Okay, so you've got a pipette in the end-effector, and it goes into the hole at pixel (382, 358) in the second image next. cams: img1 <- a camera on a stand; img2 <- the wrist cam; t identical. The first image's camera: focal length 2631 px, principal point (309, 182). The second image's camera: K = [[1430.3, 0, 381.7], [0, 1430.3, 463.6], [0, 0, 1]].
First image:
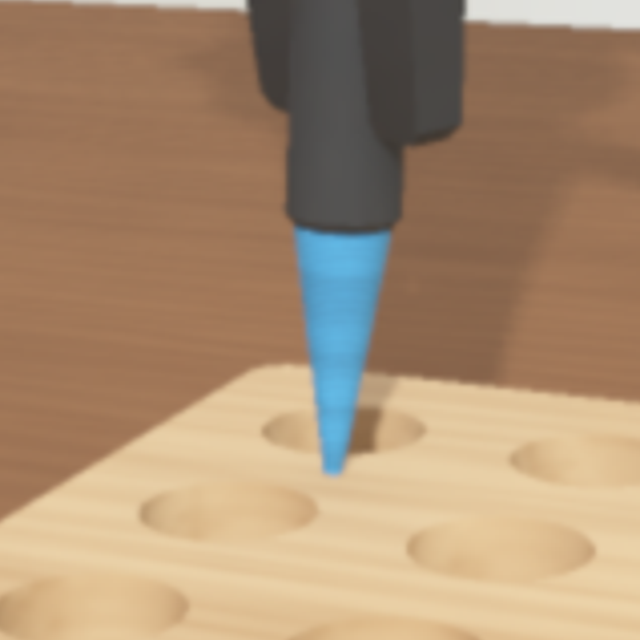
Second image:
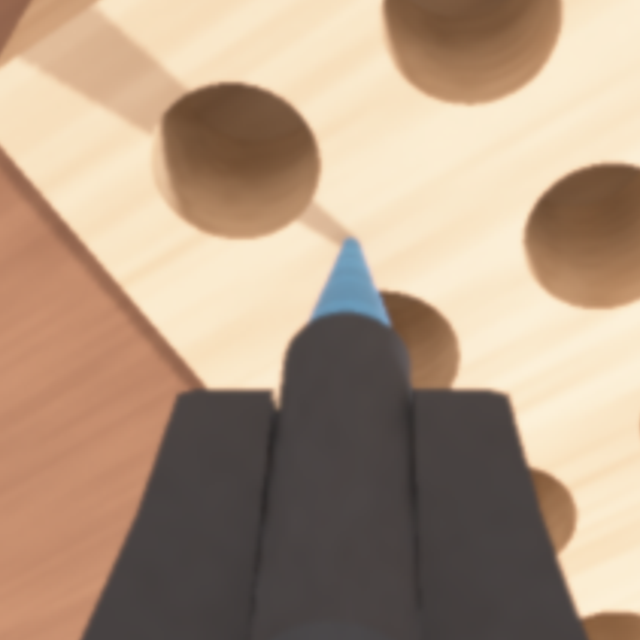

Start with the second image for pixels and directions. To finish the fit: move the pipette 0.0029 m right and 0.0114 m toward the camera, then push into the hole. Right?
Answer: No. That move goes the wrong way. Swing the pipette's rear end 3° away from the camera, pivoting on its tip. Move the pipette 0.0029 m right and 0.0114 m away from the camera. Then slide it straight in.
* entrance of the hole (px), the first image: (228, 510)
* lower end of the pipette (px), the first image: (332, 472)
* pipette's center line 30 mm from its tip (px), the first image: (347, 103)
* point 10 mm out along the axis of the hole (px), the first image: (226, 386)
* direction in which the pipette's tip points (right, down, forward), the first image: [-0.04, 0.98, 0.18]
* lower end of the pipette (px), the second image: (351, 245)
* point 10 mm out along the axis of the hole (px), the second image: (382, 422)
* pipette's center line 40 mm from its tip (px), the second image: (340, 519)
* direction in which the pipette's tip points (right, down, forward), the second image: [0.00, -0.55, 0.83]
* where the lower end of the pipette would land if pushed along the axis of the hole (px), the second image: (351, 244)
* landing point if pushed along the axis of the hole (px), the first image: (332, 474)
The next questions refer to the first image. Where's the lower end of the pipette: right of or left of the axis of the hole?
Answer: right
